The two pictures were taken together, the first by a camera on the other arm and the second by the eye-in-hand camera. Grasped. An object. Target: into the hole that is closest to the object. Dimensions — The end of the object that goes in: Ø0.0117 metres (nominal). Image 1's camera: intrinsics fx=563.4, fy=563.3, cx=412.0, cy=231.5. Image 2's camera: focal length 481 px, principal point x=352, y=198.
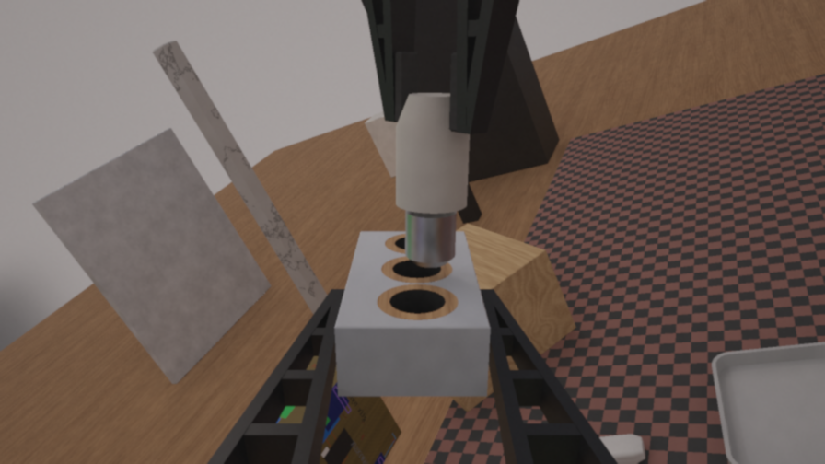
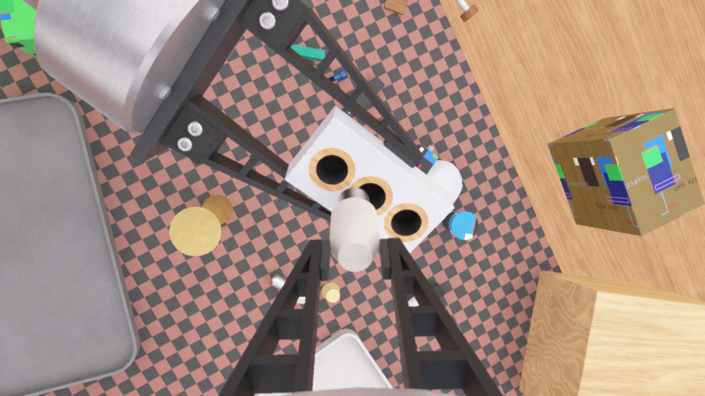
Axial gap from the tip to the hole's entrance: 4.2 mm
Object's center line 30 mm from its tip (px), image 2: x=354, y=243
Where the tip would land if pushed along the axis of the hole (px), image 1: x=429, y=277
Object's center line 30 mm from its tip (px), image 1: x=432, y=132
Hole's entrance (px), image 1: x=416, y=268
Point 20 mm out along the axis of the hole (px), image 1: x=417, y=190
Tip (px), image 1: x=430, y=261
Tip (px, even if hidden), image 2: x=353, y=199
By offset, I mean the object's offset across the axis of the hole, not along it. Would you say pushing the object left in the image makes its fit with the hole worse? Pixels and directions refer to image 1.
No
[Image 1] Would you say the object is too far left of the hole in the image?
No
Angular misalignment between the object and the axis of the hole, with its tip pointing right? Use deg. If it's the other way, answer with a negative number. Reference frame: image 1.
-1
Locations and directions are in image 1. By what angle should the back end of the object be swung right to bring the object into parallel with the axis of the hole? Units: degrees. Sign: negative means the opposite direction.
-1
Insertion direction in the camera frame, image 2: [0.00, -0.44, 0.90]
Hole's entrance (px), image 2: x=370, y=197
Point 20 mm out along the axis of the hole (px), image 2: x=372, y=222
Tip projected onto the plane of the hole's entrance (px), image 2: x=353, y=194
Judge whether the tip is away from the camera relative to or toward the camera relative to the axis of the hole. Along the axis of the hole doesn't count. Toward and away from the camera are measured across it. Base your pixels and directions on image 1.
Toward
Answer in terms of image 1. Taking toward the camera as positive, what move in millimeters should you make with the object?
-5.5 mm
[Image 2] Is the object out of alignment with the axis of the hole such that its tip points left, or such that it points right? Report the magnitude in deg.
0 degrees
